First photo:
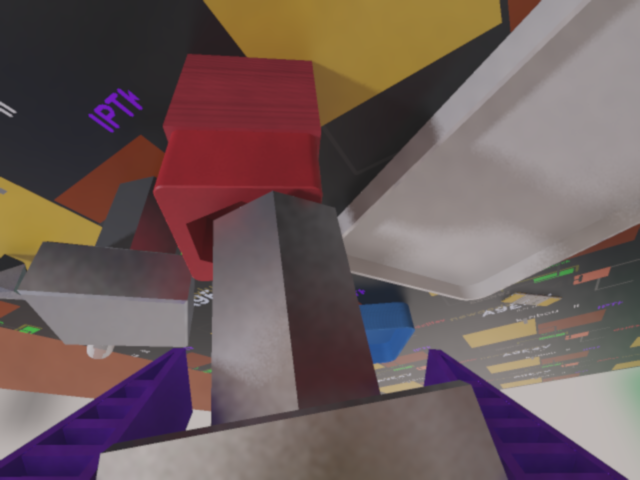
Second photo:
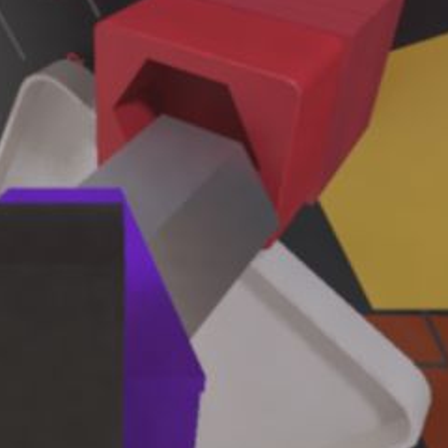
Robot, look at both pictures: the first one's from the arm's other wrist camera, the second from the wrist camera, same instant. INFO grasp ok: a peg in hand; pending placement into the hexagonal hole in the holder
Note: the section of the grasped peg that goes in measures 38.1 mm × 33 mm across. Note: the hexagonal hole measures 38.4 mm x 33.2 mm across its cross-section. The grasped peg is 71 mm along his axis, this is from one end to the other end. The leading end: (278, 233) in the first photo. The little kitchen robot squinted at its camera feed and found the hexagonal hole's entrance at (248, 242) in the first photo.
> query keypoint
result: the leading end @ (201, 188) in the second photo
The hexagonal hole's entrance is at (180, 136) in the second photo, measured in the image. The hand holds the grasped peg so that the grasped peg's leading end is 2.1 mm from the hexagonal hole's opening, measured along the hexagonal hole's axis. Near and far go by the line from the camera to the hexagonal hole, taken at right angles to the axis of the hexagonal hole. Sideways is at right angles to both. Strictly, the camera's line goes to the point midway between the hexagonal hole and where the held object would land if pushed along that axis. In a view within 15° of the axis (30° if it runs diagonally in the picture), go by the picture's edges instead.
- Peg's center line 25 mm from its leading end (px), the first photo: (287, 313)
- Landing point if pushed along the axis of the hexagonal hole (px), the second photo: (206, 183)
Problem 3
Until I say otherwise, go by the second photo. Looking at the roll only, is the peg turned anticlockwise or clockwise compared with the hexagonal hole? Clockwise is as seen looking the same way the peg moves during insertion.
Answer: Anticlockwise
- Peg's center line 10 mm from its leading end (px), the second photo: (175, 214)
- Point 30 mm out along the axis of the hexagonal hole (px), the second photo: (96, 209)
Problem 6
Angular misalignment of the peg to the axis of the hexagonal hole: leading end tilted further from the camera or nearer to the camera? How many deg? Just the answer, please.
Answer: 6° nearer
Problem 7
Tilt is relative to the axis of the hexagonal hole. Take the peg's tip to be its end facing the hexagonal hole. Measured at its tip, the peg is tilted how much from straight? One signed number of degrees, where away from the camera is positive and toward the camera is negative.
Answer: -6°
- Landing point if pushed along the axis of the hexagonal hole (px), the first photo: (278, 228)
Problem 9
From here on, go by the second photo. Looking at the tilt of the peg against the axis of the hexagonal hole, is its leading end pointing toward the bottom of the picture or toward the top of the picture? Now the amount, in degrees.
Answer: 0°
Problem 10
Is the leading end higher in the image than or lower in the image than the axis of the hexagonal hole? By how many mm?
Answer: 11 mm lower
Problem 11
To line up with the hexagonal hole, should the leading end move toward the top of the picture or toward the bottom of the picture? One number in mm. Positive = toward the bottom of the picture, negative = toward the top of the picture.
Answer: -11
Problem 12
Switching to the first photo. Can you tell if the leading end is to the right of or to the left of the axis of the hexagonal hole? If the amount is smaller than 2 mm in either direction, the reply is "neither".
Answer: Right
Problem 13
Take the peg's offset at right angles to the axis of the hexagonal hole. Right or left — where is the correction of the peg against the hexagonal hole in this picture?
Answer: Left
